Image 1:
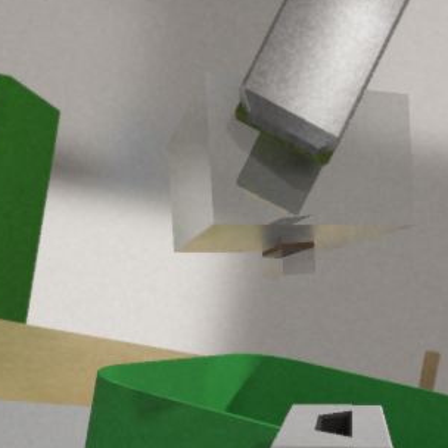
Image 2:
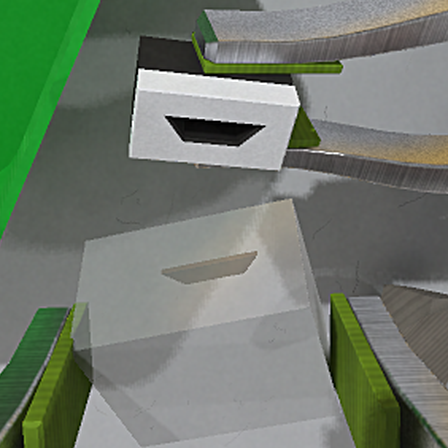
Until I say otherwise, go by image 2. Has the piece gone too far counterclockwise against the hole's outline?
Yes
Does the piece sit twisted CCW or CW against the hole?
It sits twisted 25° CCW.
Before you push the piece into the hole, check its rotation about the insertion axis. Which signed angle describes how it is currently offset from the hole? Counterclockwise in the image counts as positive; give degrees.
+25°
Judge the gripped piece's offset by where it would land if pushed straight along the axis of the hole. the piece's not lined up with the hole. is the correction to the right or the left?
to the right
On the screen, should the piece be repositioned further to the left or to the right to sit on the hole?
It should be repositioned further to the right.
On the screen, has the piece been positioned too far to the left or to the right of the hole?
It has been positioned too far to the left.
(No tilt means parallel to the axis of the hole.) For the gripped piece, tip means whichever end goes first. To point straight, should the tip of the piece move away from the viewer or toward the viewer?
away
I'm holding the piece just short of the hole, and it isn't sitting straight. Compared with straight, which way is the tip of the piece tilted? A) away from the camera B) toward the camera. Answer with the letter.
B
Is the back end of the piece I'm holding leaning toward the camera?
No.
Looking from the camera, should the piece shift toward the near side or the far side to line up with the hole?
Near side
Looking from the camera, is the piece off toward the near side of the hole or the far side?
Far side
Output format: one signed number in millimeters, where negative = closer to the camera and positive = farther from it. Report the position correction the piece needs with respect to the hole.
-8
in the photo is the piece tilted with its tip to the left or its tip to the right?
right
